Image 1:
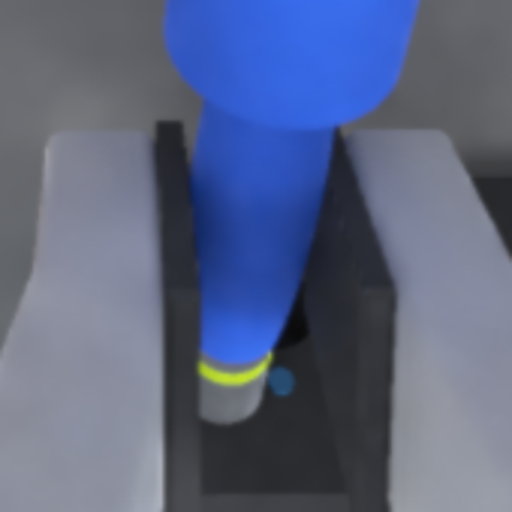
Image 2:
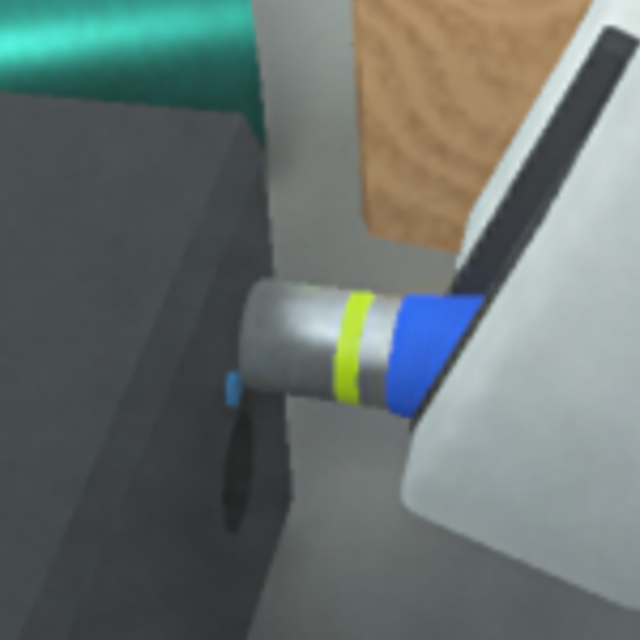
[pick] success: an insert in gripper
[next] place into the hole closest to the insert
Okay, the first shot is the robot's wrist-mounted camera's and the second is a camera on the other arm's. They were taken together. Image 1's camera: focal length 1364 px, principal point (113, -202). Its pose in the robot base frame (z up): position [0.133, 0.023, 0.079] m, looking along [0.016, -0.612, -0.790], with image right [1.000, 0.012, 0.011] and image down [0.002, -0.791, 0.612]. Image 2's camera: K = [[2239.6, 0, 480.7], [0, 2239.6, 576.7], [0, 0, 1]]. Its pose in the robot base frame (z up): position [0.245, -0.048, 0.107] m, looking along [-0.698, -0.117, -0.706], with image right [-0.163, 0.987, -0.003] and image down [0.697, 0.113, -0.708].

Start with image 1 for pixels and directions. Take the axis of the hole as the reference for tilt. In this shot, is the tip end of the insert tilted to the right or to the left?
It's tilted to the left.
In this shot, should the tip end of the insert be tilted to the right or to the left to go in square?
It should be tilted to the right.
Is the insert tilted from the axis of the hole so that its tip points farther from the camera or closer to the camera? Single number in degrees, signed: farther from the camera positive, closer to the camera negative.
-1
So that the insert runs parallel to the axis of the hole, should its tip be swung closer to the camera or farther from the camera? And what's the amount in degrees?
1 deg farther
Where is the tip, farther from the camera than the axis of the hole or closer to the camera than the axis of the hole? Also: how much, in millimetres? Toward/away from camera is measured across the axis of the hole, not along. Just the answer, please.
7.7 mm closer
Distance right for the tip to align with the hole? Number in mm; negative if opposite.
3.3
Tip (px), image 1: (220, 384)
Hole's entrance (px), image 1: (271, 306)
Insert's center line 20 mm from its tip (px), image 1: (247, 229)
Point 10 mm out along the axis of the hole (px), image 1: (282, 235)
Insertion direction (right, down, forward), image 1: [-0.01, 0.79, 0.61]
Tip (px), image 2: (253, 334)
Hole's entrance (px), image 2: (238, 472)
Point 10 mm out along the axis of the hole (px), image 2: (401, 490)
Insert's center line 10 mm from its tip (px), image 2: (417, 357)
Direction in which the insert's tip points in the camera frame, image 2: [-0.98, -0.15, 0.13]
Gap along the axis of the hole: 0.3 mm
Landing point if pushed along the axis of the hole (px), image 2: (248, 333)
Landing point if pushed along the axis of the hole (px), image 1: (219, 386)
